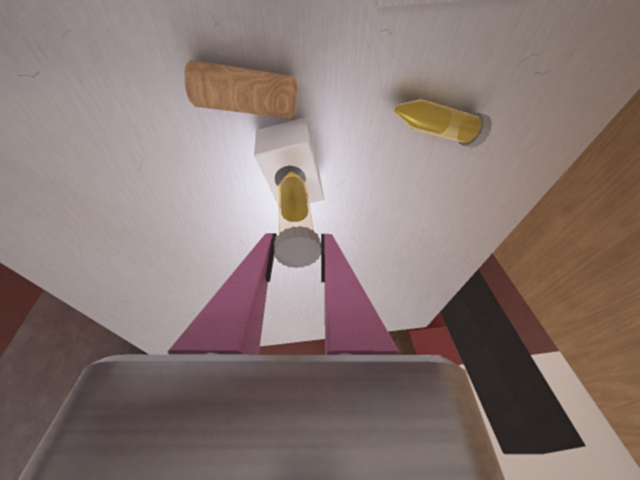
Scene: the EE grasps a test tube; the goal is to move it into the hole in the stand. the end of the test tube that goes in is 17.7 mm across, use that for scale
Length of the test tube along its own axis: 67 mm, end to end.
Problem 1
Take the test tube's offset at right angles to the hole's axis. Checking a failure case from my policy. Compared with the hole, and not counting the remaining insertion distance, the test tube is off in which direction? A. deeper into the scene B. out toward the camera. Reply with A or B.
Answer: B
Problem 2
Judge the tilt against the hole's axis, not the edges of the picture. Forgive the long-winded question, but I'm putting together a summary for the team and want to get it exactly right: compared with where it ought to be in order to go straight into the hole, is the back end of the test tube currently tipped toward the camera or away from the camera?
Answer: Toward
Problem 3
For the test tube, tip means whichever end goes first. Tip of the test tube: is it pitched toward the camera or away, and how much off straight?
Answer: Away, 4°
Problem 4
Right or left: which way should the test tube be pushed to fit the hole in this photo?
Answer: It should be pushed to the left.
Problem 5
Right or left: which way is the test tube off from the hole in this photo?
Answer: It's off to the right.
